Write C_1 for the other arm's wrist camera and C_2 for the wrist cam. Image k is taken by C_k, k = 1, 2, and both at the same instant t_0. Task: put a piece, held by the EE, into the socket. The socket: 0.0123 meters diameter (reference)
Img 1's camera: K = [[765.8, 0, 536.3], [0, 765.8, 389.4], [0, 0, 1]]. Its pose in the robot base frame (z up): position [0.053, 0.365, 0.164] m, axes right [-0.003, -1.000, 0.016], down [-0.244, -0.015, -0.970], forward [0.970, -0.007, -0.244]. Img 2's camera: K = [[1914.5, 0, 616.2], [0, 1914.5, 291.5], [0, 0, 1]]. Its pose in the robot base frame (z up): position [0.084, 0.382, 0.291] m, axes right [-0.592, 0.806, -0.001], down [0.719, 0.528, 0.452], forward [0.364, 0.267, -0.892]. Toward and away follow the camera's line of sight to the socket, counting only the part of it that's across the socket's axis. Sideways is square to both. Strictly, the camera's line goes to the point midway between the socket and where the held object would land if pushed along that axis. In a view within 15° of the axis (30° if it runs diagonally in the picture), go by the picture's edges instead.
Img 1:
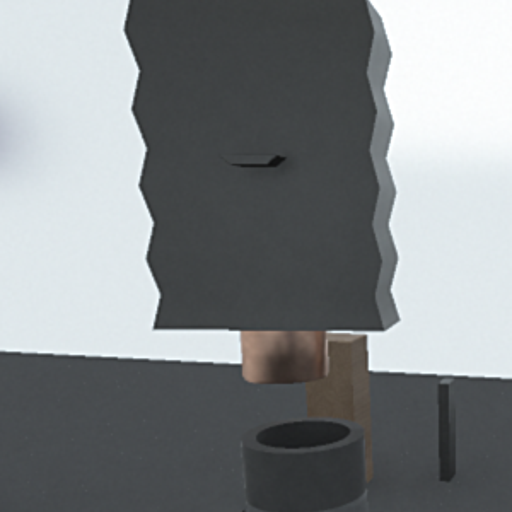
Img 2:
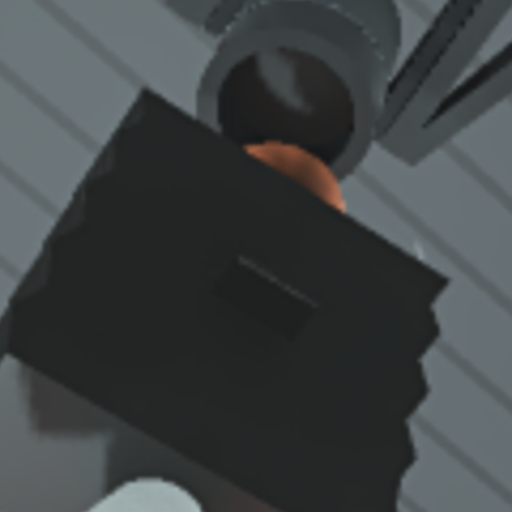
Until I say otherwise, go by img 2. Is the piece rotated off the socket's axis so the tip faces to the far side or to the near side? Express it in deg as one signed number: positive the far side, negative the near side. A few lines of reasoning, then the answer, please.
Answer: If it were straight, the piece would be seen about 26° from end-on
It's seen about 28° from end-on
Its back end leans 28 - 26 = 2° to the far side, so its tip points to the near side
So: -2
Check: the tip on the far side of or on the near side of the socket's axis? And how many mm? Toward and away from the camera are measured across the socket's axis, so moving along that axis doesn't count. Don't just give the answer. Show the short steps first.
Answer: Img 2: tip at x=278, y=199, socket at x=285, y=113
Img 1: tip at x=286, y=376, socket at x=303, y=433
Let g be the gap along the axis, d the offset away from img 2's camera, and s the offset to the right in img 2
s ≈ 2.2 mm
In img 2 it looks 7.1 mm out along the axis: 0.39 g + 0.92 d - 0.01 s = 7.1
In img 1 it looks 8.0 mm out along the axis: 0.96 g + 0.29 d + 0.03 s = 8.0
Solving: g = 6.8 mm, d = 4.9 mm
So: 4.9 mm to the far side
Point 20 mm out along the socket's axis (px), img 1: x=294, y=284
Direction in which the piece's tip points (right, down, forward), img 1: [-0.01, 0.98, 0.21]
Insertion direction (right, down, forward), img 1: [-0.02, 0.97, 0.25]
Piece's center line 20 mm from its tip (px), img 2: x=234, y=313
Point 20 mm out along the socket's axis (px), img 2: x=247, y=205
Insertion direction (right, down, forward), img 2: [0.00, -0.45, 0.89]
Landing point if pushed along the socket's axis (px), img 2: x=290, y=169
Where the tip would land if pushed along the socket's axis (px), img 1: x=289, y=424
